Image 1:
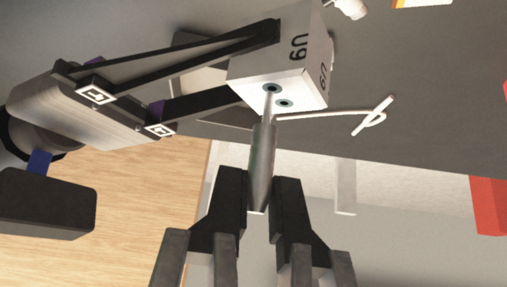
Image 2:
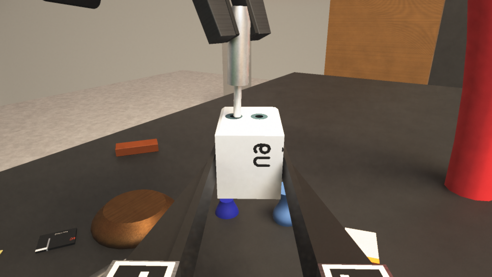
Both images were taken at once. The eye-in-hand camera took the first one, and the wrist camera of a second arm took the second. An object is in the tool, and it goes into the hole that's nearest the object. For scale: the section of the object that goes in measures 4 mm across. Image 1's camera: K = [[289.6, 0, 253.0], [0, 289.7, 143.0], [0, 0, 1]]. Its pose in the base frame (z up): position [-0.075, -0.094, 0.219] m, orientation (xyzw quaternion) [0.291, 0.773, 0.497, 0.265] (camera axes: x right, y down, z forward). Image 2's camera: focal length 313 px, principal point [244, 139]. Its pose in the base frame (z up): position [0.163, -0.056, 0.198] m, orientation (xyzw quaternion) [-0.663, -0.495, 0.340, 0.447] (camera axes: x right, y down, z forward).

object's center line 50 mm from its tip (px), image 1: [256, 201]
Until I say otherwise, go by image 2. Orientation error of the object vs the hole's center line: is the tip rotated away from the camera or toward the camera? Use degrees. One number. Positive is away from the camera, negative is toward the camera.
-1
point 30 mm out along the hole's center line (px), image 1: [262, 151]
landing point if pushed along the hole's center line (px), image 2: [237, 117]
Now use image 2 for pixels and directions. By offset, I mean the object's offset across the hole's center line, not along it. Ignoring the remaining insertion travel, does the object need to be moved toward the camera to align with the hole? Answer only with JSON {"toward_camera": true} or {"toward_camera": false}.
{"toward_camera": false}
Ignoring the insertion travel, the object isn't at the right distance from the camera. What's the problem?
It's too close to the camera.
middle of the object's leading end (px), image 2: [237, 116]
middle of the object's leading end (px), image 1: [269, 91]
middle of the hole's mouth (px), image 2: [233, 116]
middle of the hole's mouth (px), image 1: [272, 88]
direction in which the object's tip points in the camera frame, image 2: [-0.03, 0.92, 0.39]
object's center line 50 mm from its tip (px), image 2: [239, 16]
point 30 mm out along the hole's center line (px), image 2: [233, 59]
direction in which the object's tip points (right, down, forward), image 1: [0.13, -0.94, 0.32]
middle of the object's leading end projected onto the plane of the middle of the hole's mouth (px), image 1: [269, 91]
